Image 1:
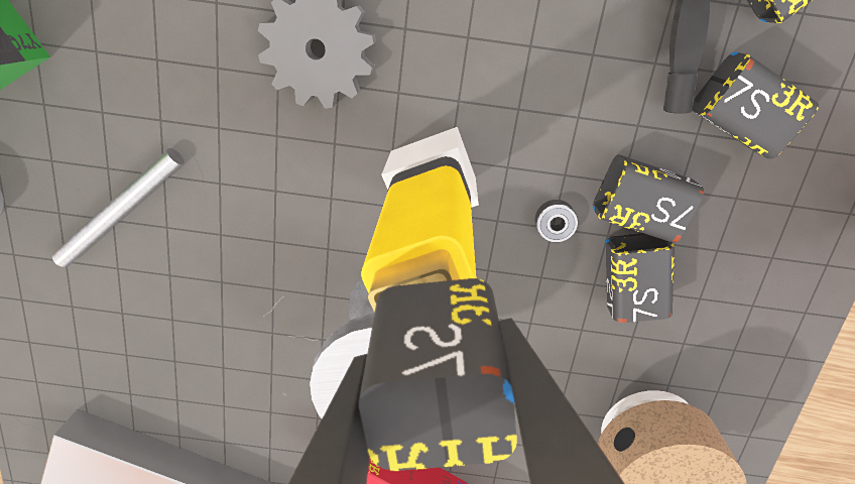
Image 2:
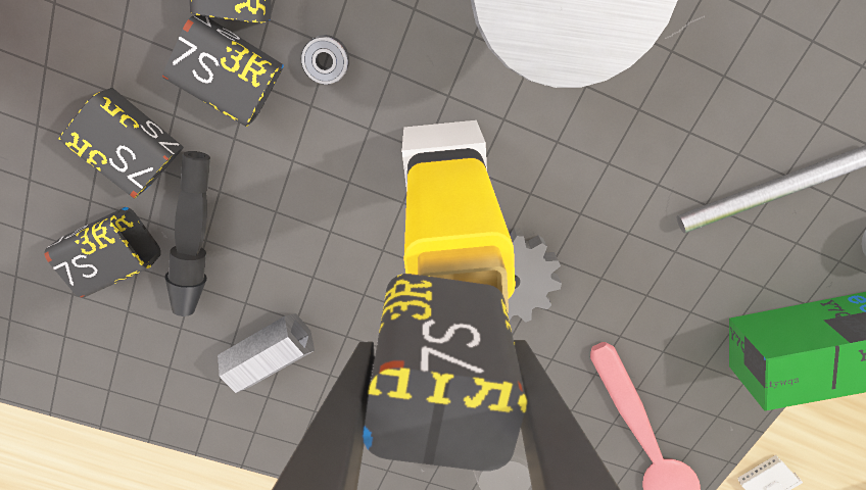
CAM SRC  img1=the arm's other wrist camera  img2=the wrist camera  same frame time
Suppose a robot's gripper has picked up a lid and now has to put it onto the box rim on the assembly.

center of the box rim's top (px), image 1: (416,304)
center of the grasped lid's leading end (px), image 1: (437,319)
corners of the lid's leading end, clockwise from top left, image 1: (373,287), (492,275), (498,349), (386,360)
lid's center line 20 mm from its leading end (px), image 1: (438,380)
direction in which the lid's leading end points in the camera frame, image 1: [0.01, -0.41, 0.91]
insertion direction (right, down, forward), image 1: [0.04, -0.40, 0.92]
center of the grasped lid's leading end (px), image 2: (442,317)
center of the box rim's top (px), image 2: (463,296)
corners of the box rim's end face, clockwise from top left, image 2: (416,274), (506,265), (508,317), (422,325)
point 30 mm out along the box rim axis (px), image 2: (476,386)
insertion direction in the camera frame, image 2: [-0.03, -0.42, 0.91]
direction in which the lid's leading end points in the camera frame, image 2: [0.01, -0.41, 0.91]
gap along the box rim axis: 8.2 mm
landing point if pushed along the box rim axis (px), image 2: (440,296)
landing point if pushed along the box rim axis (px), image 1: (438,299)
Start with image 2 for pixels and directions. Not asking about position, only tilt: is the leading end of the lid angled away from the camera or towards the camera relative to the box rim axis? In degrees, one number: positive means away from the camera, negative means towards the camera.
+1
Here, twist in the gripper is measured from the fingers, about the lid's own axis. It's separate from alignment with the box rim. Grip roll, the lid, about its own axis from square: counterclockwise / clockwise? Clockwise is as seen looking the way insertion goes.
clockwise
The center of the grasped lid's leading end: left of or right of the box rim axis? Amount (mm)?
4.9 mm left
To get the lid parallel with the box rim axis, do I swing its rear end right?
yes
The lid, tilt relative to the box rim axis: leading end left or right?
right
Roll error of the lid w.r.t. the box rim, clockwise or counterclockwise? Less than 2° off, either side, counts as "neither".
clockwise
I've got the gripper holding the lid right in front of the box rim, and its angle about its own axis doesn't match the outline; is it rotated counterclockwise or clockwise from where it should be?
It's rotated 14° clockwise from where it should be.
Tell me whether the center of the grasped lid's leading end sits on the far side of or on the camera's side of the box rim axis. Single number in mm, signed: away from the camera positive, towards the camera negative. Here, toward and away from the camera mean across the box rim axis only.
-0.6
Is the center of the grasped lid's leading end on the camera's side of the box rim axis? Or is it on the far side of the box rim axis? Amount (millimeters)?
0.6 mm to the camera's side
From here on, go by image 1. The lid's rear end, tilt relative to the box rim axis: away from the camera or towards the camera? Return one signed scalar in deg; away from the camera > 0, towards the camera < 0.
0
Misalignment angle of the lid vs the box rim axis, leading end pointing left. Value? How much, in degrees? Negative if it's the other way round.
+2
